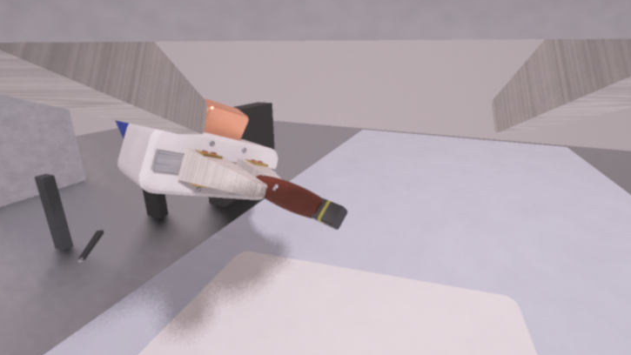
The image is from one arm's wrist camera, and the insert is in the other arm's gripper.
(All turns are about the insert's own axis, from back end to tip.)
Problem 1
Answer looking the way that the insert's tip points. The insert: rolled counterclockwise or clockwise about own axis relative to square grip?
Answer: Counterclockwise
